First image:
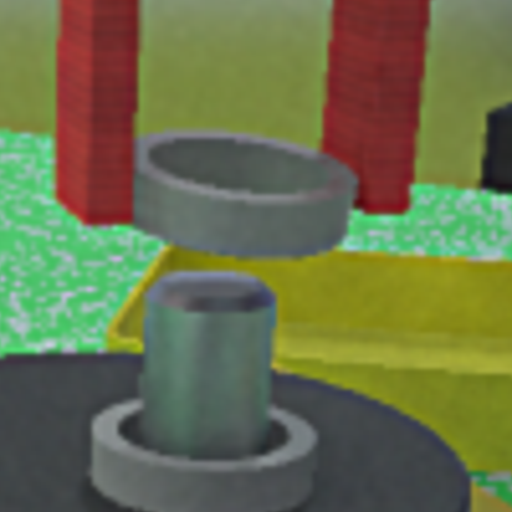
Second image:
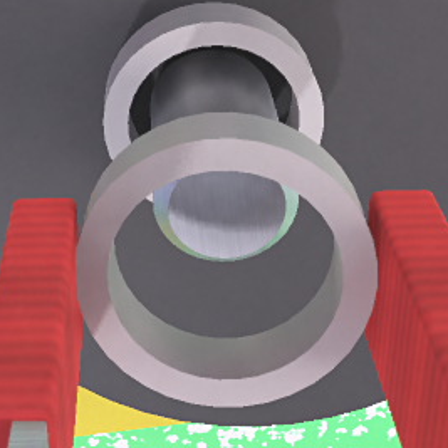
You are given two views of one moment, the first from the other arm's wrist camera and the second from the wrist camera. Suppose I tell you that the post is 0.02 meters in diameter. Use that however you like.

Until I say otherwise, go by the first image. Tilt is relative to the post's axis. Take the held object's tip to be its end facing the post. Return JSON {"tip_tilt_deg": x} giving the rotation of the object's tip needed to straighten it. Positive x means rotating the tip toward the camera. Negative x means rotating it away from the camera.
{"tip_tilt_deg": 5}

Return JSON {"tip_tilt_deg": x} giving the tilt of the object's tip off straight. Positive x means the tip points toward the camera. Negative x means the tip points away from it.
{"tip_tilt_deg": -5}

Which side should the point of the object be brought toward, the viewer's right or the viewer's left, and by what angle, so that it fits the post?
The viewer's right, 6°

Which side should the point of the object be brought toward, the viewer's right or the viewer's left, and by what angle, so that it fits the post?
The viewer's right, 6°

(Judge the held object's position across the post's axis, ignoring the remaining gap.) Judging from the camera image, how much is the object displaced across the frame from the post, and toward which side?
2.0 mm toward the right

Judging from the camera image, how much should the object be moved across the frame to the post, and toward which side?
2.0 mm toward the left

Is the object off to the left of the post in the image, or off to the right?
It's off to the right.

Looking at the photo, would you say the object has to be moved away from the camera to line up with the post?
Yes
